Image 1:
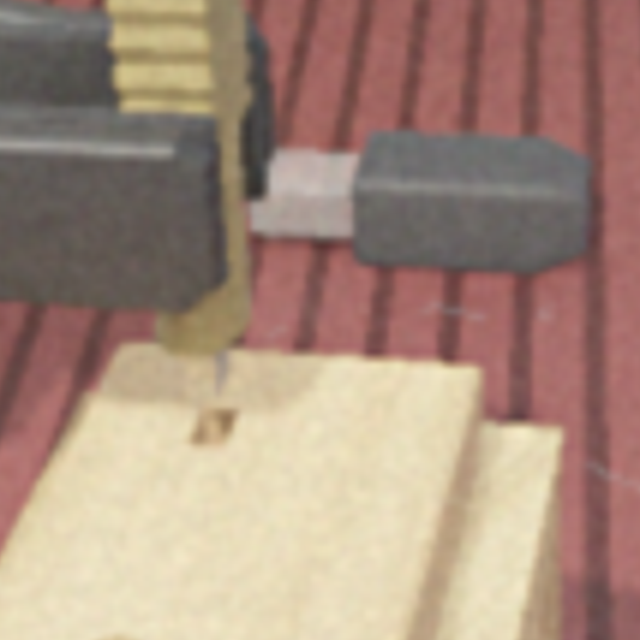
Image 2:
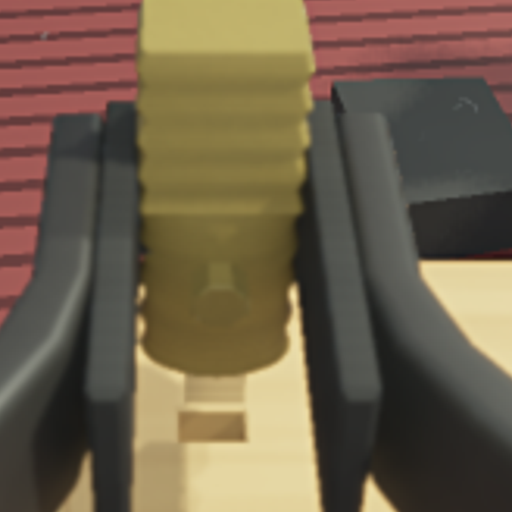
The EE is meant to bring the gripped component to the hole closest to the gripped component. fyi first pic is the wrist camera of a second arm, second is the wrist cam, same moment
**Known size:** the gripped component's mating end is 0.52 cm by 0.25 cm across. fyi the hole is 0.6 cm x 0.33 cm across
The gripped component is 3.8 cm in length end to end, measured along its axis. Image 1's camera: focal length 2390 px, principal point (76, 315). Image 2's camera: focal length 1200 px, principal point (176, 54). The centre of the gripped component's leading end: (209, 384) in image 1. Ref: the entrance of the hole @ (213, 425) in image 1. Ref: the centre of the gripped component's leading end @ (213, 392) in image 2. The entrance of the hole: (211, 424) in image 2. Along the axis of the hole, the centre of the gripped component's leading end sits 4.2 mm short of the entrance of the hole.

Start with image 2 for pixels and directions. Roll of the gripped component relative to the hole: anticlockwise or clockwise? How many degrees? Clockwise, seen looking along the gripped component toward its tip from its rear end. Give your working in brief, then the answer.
Across its tip, its midline runs from (183, 392) to (244, 392)
Matched to the hole, that would run from (183, 392) to (244, 392)
So it's rolled about 0°
Answer: 0°

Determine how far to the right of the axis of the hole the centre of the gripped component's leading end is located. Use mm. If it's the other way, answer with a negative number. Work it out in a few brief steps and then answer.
Tip at (213, 392), hole at (211, 424)
Gap along the axis ≈ 4.2 mm
Pushed straight in, it lands at (213, 424)
Its miss has a component of 2.0 px to the right
Scale that way ≈ 11.29 px/mm
Offset = 2.0 / 11.29 = 0.2 mm
Answer: 0.2

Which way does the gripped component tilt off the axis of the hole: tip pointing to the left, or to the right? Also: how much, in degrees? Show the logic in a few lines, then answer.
Tip at (213, 392)
30 mm back along its center line: (221, 118)
If it were straight, that would be at (221, 118)
The difference has a component of 0.1 px to the left
At about 13.86 px/mm, that's 0.1 / 13.86 = 0.0 mm
Its rear end leans asin(0.0 / 30) = 0° that way
Answer: 0°

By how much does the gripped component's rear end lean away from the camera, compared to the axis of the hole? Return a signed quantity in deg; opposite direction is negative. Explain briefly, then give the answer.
If it were straight, the gripped component would be seen about 39° from end-on
It's seen about 39° from end-on
Its rear end leans 39 - 39 = 0°
Answer: 0
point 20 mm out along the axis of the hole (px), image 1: (197, 219)
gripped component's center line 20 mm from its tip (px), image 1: (192, 173)
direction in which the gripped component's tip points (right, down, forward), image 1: [0.10, 0.85, 0.51]
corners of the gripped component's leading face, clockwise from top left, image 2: (183, 381), (243, 381), (244, 404), (183, 404)
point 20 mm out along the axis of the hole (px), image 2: (215, 261)
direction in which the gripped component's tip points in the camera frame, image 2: [0.00, 0.82, 0.58]
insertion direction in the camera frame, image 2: [0.00, 0.82, 0.57]
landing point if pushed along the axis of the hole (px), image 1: (213, 426)
